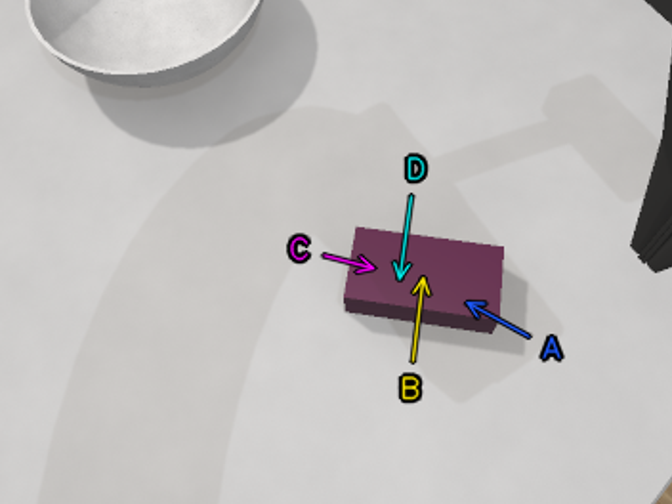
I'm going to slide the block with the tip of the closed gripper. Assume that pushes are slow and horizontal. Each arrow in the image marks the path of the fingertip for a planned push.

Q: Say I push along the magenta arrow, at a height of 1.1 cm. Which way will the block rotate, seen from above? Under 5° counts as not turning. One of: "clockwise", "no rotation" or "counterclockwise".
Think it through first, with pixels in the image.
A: The push goes from (324, 255) to (373, 268).
In the image, it goes mostly right.
The center of mass is at (423, 279).
The push's line passes through the center of mass.
Pushing right, through the center of mass, slides it with almost no turn.
Answer: no rotation
